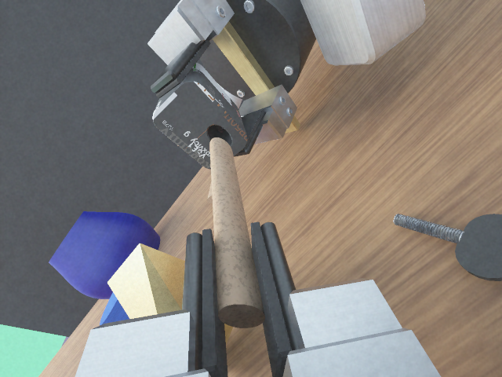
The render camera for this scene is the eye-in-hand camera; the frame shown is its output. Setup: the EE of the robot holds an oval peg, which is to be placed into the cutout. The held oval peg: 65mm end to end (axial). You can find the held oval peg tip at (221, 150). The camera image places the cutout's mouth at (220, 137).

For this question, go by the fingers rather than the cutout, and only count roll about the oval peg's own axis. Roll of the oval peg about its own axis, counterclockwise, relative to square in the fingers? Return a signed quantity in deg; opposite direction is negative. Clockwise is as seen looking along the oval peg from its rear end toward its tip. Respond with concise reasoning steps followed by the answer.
Across its tip, its midline runs from (213, 154) to (229, 145)
Square in the fingers, that would run from (212, 151) to (231, 149)
So it's rolled about 26° counterclockwise
Answer: 26
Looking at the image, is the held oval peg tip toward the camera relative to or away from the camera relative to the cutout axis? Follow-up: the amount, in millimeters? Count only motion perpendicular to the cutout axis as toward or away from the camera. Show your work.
Tip at (221, 150), cutout at (220, 137)
Gap along the axis ≈ 11.7 mm
Pushed straight in, it lands at (219, 137)
Its miss has a component of 0.0 px toward the camera
Scale that way ≈ 2.06 px/mm
Offset = 0.0 / 2.06 = 0.0 mm
Answer: 0.0 mm
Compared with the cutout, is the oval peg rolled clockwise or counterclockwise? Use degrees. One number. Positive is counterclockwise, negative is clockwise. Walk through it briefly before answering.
Across its tip, its midline runs from (213, 154) to (229, 145)
Matched to the cutout, that would run from (214, 156) to (228, 144)
So it's rolled about 11° clockwise
Answer: -11
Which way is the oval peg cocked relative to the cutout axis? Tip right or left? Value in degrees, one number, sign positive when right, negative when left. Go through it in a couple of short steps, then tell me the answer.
Tip at (221, 150)
50 mm back along its center line: (234, 252)
If it were straight, that would be at (234, 252)
The difference has a component of 0.0 px right
At about 4.12 px/mm, that's 0.0 / 4.12 = 0.0 mm
Its rear end leans asin(0.0 / 50) = 0° that way
Answer: 0
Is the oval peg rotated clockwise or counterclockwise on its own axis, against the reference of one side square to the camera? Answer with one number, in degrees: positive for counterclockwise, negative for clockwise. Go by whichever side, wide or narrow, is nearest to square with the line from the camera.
26
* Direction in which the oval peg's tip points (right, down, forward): [-0.16, -0.62, 0.76]
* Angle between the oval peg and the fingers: 0°
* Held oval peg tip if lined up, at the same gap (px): (221, 150)
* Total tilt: 0°
